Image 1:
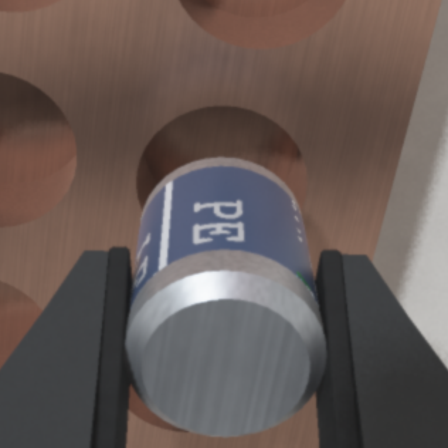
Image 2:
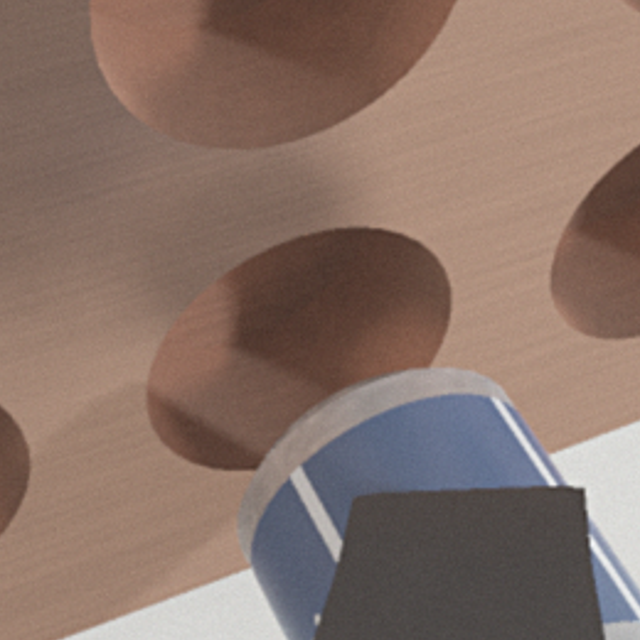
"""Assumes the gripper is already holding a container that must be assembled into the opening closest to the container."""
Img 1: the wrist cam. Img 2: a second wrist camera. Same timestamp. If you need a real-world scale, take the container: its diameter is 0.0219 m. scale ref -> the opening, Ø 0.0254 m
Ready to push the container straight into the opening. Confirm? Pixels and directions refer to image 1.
Yes. It's lined up and straight, so guide it straight in.
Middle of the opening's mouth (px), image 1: (221,184)
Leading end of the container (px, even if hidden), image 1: (221,223)
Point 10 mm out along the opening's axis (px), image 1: (222,218)
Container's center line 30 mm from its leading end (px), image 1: (225,365)
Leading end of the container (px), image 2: (368,459)
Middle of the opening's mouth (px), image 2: (304,355)
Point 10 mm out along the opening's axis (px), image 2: (358,447)
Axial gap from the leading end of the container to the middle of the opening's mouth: 11.4 mm
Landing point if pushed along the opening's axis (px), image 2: (305,353)
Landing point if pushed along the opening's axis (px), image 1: (220,184)
